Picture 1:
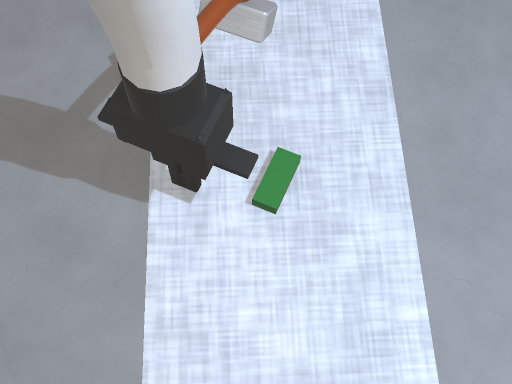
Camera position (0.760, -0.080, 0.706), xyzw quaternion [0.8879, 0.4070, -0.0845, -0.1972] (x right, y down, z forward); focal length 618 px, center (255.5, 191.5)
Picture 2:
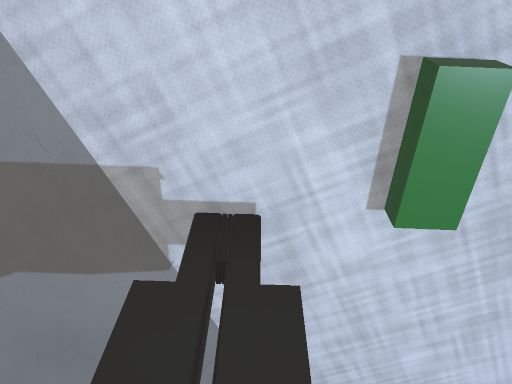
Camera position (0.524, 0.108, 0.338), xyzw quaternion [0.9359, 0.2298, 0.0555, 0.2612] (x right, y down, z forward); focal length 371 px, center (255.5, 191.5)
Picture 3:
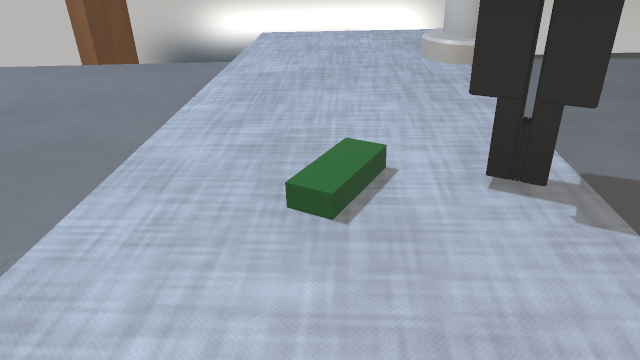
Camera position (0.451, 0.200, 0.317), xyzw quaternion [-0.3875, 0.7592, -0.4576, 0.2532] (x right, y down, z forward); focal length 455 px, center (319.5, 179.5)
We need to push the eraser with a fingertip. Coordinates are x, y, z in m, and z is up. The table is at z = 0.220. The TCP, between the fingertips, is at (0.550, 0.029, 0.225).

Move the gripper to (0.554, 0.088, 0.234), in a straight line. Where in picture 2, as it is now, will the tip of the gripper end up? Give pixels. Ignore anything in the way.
(327, 99)

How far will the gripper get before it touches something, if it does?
All the way
